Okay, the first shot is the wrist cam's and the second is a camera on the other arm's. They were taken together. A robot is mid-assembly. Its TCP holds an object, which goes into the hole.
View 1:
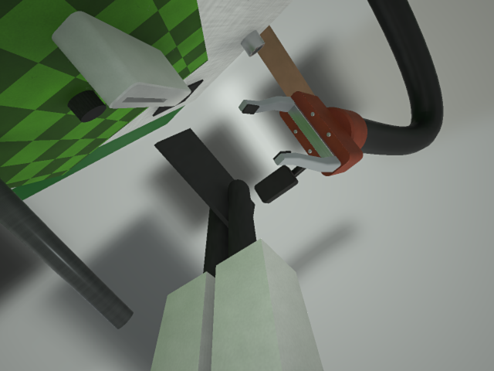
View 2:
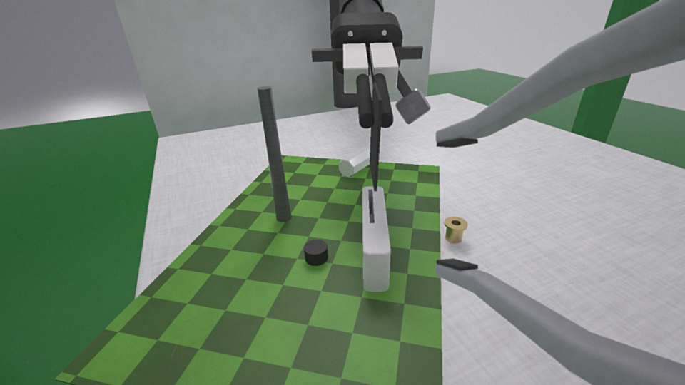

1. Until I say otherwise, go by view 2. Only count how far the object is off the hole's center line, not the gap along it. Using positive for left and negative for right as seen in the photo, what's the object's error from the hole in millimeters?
-1 mm
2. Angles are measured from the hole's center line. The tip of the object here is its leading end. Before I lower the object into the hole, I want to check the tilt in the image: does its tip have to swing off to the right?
Yes
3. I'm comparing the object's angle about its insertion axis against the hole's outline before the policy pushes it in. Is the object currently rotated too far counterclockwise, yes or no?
Yes.
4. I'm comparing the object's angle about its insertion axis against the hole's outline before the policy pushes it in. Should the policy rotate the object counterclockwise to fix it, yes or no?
No.
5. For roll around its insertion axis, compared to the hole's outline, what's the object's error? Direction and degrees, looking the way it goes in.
Counterclockwise 3°
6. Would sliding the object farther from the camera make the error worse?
Yes
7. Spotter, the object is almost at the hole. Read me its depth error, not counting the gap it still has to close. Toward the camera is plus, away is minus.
-7 mm
